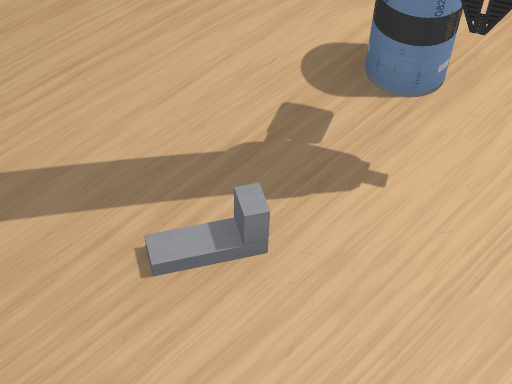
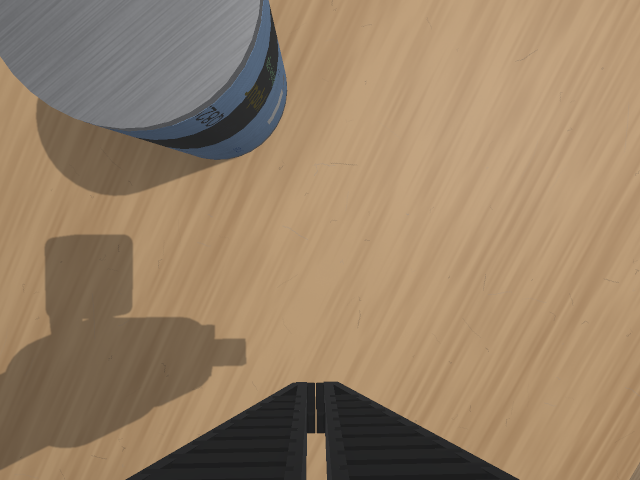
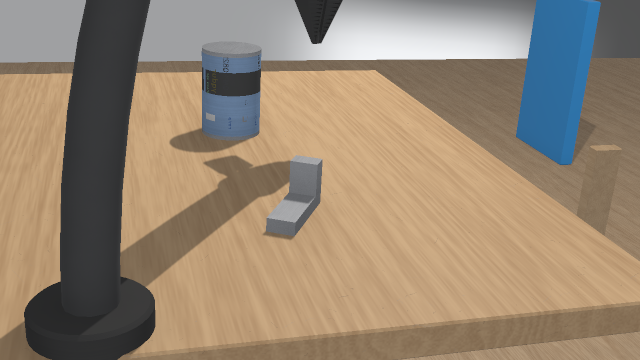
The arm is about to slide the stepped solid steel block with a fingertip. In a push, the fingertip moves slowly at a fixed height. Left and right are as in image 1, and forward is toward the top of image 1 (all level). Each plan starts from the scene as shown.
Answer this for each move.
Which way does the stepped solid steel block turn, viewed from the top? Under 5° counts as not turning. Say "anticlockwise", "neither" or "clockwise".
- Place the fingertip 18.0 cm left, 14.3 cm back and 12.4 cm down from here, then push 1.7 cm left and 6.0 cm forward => clockwise
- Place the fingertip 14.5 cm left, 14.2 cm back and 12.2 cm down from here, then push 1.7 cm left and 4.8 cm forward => anticlockwise
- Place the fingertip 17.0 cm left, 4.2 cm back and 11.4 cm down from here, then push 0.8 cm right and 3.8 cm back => clockwise
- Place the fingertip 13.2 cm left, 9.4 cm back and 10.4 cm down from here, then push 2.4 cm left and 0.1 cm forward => neither
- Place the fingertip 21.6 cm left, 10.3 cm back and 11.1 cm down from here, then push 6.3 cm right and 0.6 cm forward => neither
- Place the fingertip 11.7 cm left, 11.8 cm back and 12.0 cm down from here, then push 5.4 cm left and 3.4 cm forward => anticlockwise
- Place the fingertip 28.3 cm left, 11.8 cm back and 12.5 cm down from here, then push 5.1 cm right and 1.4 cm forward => neither
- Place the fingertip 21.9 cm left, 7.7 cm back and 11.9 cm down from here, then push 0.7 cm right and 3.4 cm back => anticlockwise
